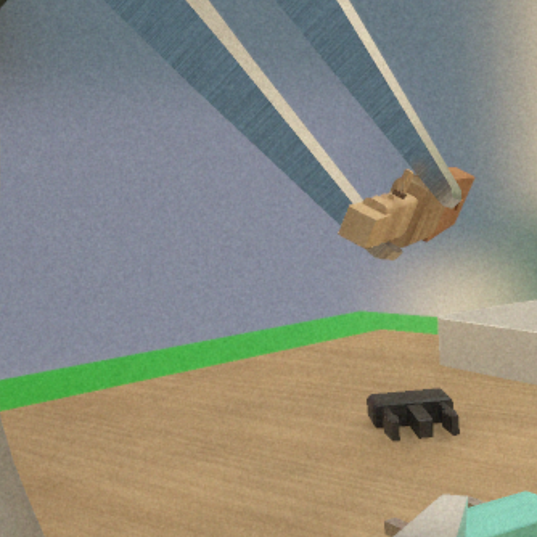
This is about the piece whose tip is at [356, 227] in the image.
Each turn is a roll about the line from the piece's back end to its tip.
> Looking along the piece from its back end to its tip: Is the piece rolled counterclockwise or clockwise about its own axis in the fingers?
clockwise
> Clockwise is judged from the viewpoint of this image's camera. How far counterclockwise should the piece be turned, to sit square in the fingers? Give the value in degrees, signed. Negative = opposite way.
-24
